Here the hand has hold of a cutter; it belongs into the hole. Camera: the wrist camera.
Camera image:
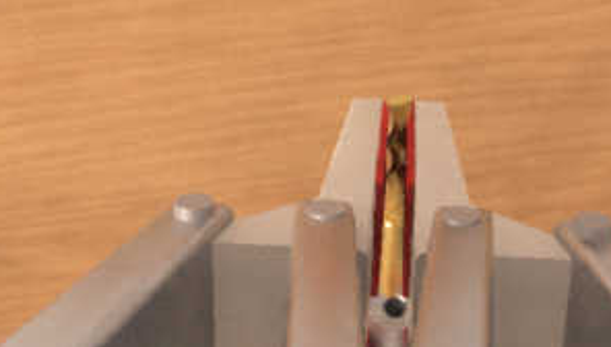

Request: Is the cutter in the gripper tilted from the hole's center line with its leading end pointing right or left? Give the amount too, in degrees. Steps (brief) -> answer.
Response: Leading end at (390, 289)
50 mm back along its center line: (397, 141)
If it were straight, that would be at (397, 141)
The difference has a component of 0.0 px left
At about 6.19 px/mm, that's 0.0 / 6.19 = 0.0 mm
Its back end leans asin(0.0 / 50) = 0° that way
=> 0°
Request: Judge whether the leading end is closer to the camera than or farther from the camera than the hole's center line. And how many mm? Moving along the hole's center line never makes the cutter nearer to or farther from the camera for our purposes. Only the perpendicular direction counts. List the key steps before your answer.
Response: Leading end at (390, 289), hole at (395, 306)
Gap along the axis ≈ 7.4 mm
Pushed straight in, it lands at (389, 306)
Its miss has a component of 0.3 px closer to the camera
Scale that way ≈ 4.38 px/mm
Offset = 0.3 / 4.38 = 0.1 mm
=> Closer, 0.1 mm
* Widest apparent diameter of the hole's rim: 23 px
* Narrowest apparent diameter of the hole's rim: 20 px
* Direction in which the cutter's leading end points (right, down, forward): [-0.02, 0.64, 0.77]
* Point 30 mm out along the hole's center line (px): (399, 230)
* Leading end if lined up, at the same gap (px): (395, 289)
